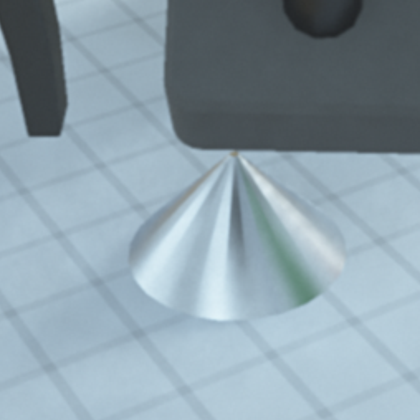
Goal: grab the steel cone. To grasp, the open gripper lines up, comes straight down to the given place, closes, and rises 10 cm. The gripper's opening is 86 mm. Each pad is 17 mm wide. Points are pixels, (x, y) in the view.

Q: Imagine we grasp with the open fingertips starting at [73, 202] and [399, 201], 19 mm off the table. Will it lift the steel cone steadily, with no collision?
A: No
